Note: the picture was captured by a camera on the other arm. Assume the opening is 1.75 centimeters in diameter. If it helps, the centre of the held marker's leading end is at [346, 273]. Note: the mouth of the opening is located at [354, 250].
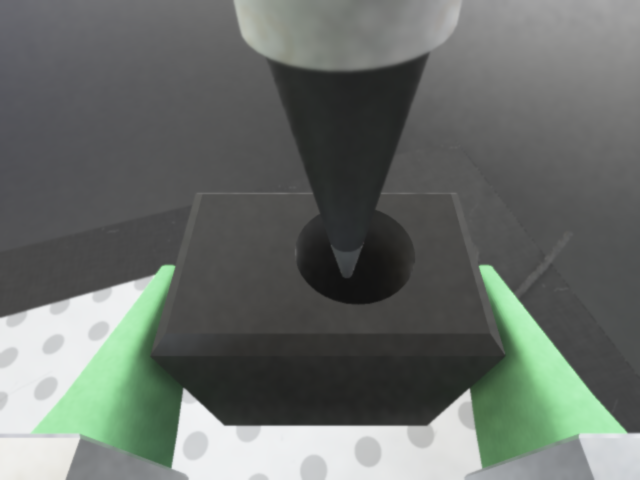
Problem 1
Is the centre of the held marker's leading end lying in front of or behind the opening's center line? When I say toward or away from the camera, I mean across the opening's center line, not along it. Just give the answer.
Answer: in front

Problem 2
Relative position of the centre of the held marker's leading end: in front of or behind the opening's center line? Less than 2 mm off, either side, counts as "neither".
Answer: in front

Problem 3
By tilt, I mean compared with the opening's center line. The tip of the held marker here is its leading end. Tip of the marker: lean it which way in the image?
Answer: Left

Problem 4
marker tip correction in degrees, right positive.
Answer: -3

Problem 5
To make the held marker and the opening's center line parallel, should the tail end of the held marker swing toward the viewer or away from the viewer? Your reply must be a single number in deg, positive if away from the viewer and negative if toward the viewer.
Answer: 1

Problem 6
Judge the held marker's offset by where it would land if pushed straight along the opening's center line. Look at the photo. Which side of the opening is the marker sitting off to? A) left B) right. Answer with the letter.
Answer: A

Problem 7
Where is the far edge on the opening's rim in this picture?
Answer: [359, 206]

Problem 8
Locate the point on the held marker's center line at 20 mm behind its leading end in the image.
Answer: [346, 156]

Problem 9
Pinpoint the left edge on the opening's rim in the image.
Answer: [296, 243]

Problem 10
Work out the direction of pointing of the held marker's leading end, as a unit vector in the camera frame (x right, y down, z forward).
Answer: [0.05, 0.60, 0.80]

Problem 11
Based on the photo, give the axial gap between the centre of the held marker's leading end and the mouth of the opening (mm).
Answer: 2.5

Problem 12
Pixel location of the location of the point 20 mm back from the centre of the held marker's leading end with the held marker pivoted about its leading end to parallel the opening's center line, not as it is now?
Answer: [358, 156]

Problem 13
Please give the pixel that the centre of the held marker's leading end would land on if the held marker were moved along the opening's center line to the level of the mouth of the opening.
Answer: [345, 283]
